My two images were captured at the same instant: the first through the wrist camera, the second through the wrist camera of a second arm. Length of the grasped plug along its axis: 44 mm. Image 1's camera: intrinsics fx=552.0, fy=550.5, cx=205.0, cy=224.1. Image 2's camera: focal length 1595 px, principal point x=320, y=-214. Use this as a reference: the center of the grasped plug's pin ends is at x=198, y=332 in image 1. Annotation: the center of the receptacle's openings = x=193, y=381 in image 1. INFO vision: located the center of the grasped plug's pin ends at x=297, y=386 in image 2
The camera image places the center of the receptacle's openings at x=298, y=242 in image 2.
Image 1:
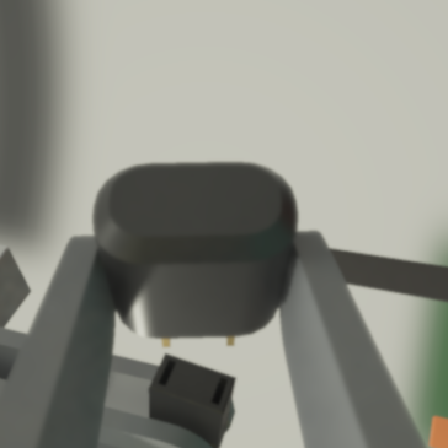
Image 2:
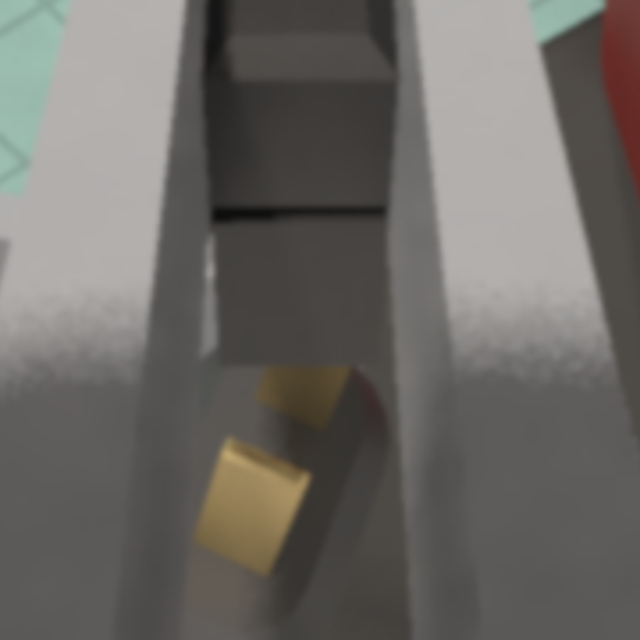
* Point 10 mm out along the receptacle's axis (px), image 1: x=195, y=357
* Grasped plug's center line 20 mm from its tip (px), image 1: x=197, y=284
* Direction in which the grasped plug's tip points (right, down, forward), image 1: [0.00, 0.58, 0.81]
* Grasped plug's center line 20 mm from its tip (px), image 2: x=252, y=504
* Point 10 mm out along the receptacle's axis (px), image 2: x=298, y=321
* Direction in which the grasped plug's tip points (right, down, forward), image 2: [0.19, -0.73, -0.65]
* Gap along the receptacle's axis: 19 mm
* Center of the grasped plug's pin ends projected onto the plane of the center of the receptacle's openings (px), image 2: x=298, y=241
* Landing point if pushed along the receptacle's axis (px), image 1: x=193, y=381
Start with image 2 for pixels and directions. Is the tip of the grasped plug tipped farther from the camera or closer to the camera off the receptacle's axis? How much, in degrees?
0°
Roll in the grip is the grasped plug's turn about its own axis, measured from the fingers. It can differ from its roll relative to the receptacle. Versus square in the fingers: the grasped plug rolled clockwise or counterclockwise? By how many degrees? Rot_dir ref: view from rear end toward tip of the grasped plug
0°
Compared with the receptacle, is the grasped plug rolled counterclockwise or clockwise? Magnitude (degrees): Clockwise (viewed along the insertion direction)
21° counterclockwise
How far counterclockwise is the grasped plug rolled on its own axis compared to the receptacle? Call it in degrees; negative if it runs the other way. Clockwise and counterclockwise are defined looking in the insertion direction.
21
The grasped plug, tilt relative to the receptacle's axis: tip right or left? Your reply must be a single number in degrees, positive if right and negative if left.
10
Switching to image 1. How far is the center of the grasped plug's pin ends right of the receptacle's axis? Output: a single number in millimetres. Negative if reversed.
0
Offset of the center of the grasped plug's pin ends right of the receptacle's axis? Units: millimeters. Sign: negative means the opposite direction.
0
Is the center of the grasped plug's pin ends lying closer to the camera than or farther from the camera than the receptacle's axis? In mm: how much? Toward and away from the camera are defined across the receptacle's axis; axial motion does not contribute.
0 mm
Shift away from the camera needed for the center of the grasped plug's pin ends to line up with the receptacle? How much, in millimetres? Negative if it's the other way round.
0
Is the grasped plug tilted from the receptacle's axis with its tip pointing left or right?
Right
